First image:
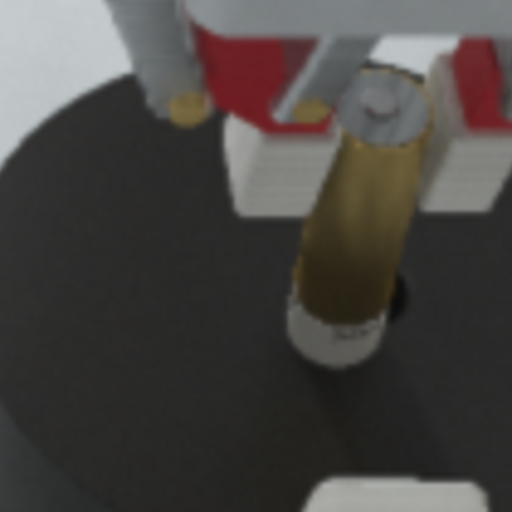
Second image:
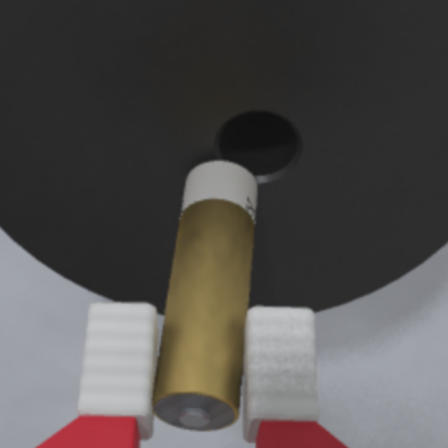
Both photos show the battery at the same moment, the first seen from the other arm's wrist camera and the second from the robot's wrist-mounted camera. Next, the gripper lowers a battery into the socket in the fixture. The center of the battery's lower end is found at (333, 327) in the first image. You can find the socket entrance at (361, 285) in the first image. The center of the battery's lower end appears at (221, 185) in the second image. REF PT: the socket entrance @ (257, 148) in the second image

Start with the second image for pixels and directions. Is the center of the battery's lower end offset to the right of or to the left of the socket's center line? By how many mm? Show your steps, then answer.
Tip at (221, 185), socket at (257, 148)
Gap along the axis ≈ 0.9 mm
Pushed straight in, it lands at (221, 182)
Its miss has a component of 34.7 px left
Scale that way ≈ 5.1 px/mm
Offset = 34.7 / 5.1 = 6.8 mm
Final answer: left, 6.8 mm

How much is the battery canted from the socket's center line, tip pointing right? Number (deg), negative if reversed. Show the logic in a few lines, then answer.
Tip at (221, 185)
50 mm back along its center line: (194, 413)
If it were straight, that would be at (209, 395)
The difference has a component of 15.1 px left
At about 6.43 px/mm, that's 15.1 / 6.43 = 2.3 mm
Its tail end leans asin(2.3 / 50) = 3° that way, so its tip points right
Final answer: 3

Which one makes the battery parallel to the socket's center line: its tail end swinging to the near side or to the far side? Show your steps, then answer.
Tip at (221, 185)
50 mm back along its center line: (194, 413)
If it were straight, that would be at (209, 395)
The difference has a component of 20.2 px to the far side
At about 3.58 px/mm, that's 20.2 / 3.58 = 5.6 mm
Its tail end leans asin(5.6 / 50) = 6° that way, so its tip points to the near side
Final answer: near side

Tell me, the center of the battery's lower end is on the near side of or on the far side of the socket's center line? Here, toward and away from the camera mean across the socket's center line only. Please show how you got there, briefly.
The second image: tip at (221, 185), socket at (257, 148)
The first image: tip at (333, 327), socket at (361, 285)
Let g be the gap along the axis, d the offset away from the second image's camera, and s the offset to the right in the second image
s ≈ -6.8 mm
In the second image it looks 7.4 mm out along the axis: 0.59 g + 0.8 d + 0.03 s = 7.4
In the first image it looks -7.1 mm out along the axis: 0.69 g - 0.66 d + 0.29 s = -7.1
Solving: g = 1.0 mm, d = 8.8 mm
Final answer: far side
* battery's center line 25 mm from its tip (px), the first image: (355, 225)
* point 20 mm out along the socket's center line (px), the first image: (382, 192)
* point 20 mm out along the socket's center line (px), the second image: (257, 218)
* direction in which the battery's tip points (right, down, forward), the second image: [0.09, -0.80, 0.59]
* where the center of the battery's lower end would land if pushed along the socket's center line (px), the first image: (332, 331)
